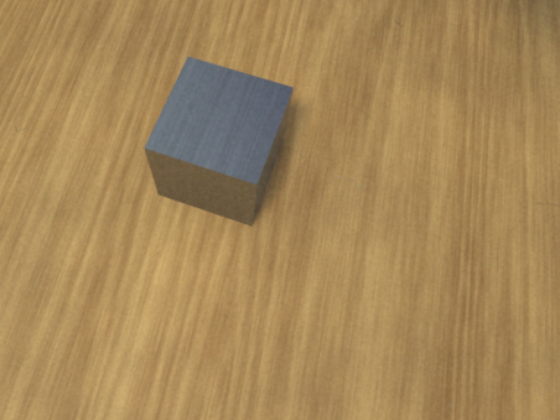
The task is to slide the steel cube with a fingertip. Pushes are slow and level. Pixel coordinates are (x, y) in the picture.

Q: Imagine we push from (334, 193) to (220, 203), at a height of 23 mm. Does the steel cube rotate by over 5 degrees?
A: Yes
